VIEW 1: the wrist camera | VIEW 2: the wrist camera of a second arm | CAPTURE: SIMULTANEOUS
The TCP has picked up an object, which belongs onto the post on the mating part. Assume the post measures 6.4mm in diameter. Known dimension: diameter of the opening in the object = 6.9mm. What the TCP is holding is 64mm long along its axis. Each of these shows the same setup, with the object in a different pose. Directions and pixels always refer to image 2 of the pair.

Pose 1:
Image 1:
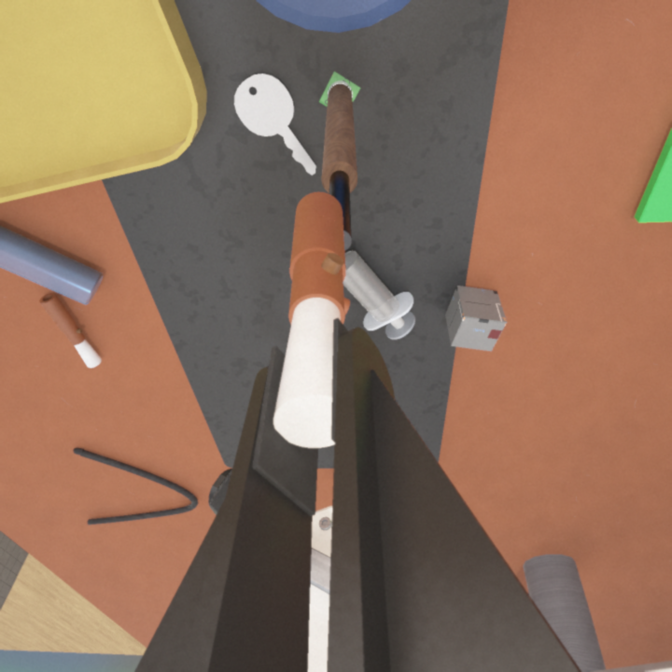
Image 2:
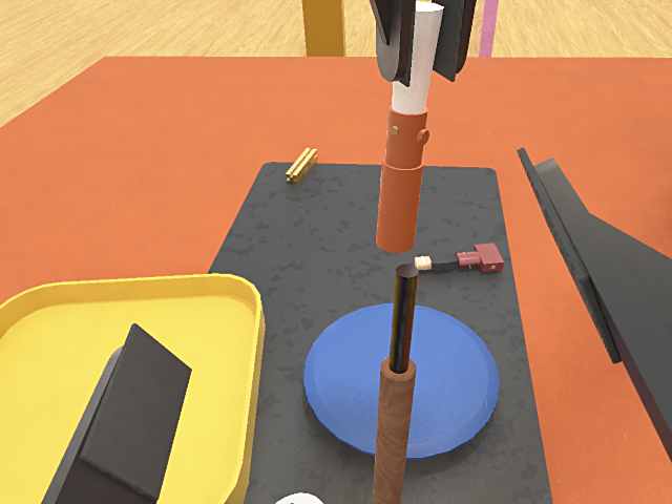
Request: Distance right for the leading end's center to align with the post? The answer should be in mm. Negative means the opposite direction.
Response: 4.2

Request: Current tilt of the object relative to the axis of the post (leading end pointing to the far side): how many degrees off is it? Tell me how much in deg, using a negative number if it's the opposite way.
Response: -1

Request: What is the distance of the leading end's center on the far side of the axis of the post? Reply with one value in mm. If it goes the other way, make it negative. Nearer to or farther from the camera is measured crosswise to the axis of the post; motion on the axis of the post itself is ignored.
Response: 9.2

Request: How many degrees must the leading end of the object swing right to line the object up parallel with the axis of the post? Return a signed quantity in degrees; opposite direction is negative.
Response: 1
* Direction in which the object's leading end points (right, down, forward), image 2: [-0.02, 0.82, 0.57]

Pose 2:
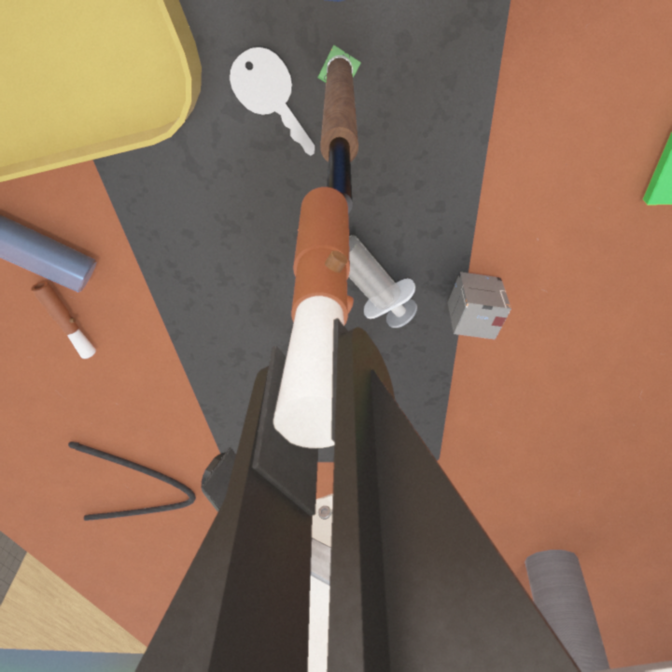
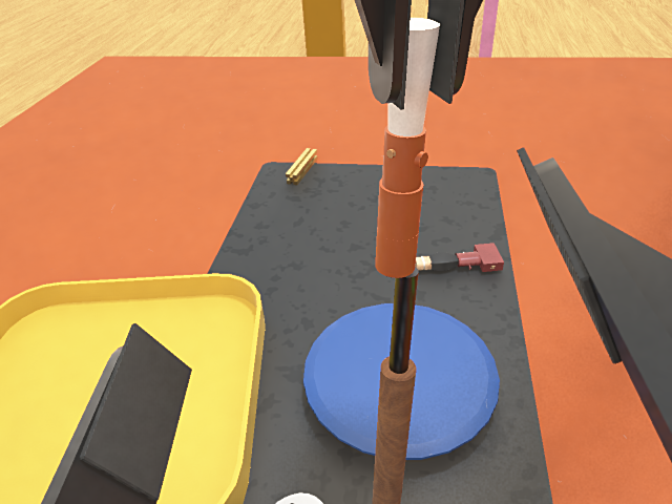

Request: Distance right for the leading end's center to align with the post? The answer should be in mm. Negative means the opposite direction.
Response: 3.5

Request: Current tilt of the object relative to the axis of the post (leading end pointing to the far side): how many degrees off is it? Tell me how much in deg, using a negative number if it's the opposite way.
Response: 0

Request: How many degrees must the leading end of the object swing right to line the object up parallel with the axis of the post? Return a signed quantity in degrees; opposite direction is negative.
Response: 0
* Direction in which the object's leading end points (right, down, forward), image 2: [0.00, 0.82, 0.58]

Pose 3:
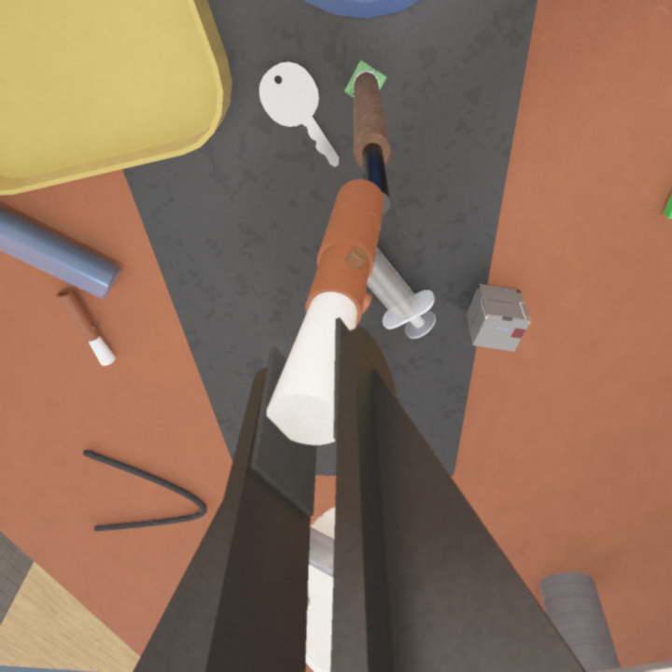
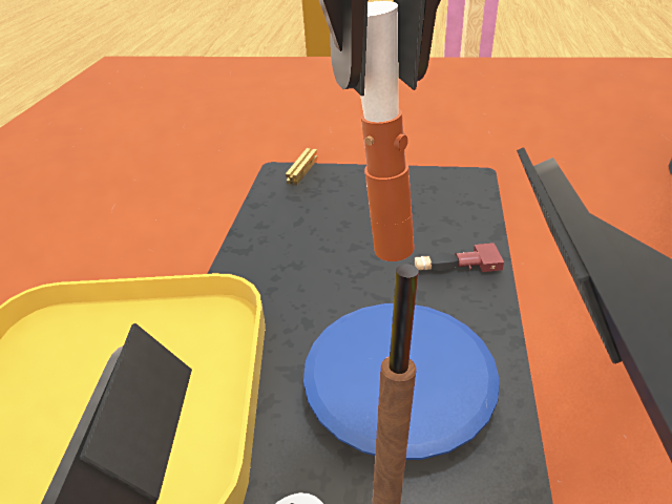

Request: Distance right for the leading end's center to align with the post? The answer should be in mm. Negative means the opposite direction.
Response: 4.1

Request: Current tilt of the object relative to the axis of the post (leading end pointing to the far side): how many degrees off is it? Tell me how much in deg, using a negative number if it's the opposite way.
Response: 4

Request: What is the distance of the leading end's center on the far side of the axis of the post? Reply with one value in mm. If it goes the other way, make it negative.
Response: 2.9

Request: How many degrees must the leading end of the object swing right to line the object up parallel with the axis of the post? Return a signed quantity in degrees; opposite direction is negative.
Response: -7
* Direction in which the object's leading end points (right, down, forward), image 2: [0.14, 0.78, 0.60]

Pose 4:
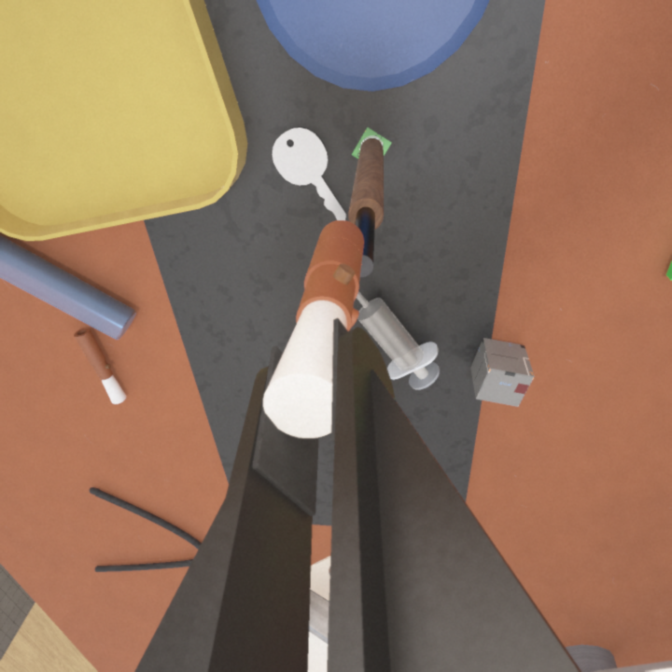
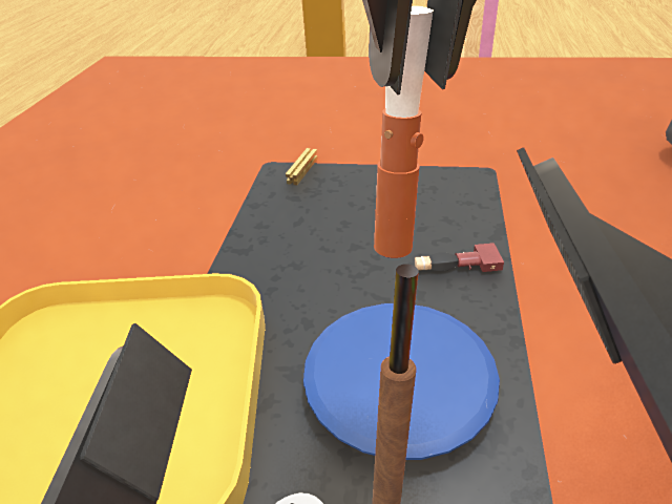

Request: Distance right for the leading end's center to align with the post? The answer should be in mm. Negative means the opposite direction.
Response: 4.6

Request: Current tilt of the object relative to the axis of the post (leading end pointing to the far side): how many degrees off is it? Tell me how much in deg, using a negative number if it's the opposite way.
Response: -2

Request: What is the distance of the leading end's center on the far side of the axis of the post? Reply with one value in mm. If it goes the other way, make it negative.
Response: 7.7

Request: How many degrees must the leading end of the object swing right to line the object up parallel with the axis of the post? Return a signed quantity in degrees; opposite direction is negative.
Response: 0
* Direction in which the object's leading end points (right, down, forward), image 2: [0.00, 0.84, 0.54]

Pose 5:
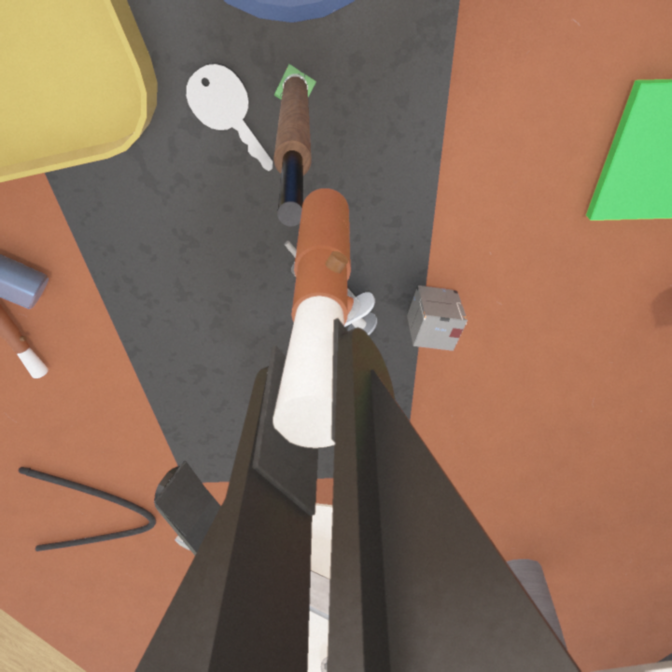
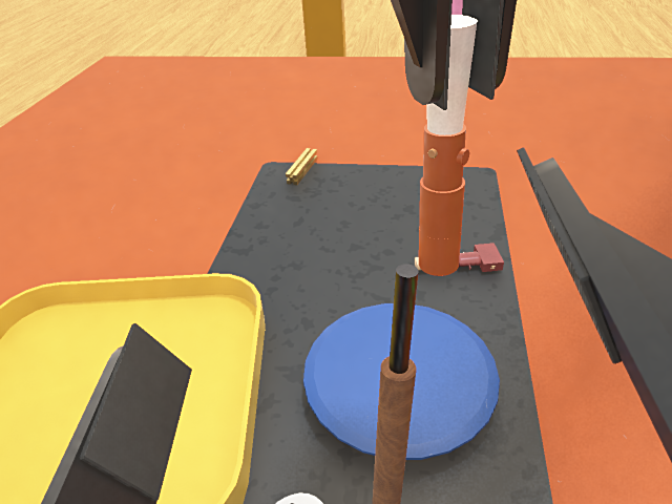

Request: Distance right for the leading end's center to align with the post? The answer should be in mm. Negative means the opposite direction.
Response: -8.5

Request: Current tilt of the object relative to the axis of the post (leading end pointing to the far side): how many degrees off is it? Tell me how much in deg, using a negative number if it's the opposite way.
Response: 2

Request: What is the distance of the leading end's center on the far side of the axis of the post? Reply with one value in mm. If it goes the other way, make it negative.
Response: 1.9

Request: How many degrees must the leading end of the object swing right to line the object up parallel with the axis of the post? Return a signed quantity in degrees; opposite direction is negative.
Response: -4
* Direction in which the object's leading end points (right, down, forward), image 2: [0.07, 0.80, 0.59]
